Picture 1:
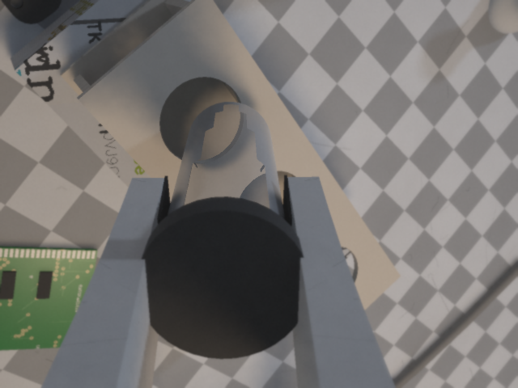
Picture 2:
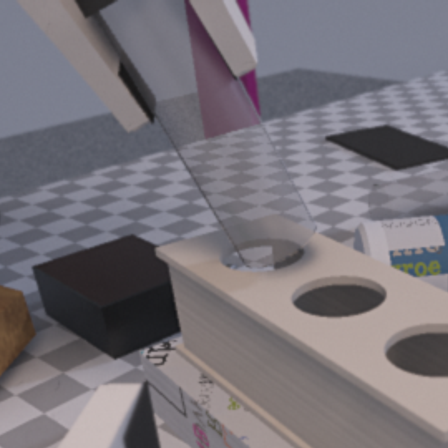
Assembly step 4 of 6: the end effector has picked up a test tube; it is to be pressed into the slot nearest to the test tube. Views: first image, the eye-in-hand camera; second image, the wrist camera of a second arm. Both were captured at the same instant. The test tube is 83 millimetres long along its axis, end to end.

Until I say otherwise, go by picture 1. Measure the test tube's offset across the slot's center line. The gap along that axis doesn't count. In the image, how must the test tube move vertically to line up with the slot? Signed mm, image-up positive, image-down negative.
+6.0 mm
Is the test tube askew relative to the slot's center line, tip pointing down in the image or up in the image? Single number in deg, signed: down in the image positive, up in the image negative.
-0.8
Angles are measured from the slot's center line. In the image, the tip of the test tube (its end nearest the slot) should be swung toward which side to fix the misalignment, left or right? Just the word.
left
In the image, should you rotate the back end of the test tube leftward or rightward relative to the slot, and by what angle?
Rightward, 22.8°
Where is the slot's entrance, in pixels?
(202, 121)
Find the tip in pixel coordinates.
(229, 141)
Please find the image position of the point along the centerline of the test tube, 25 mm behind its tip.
(228, 170)
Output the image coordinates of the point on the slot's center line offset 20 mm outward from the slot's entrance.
(227, 139)
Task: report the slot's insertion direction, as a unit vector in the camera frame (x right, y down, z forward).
[-0.41, -0.35, 0.84]
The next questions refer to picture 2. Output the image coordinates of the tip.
(281, 246)
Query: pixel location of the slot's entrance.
(261, 254)
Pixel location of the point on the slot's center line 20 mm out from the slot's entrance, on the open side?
(254, 192)
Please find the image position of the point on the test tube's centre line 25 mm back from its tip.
(240, 173)
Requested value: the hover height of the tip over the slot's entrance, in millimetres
4.5 mm
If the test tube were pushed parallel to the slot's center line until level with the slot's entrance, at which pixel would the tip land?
(282, 260)
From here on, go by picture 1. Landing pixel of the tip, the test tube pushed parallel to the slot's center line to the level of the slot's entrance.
(224, 137)
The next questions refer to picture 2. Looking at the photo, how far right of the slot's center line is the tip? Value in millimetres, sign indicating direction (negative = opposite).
6.3
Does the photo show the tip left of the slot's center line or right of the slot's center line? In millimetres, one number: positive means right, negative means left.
6.3
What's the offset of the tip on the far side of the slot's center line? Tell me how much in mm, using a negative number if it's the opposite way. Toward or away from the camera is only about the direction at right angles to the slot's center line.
-6.6
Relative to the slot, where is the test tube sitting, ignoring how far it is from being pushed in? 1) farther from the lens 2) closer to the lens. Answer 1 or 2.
2
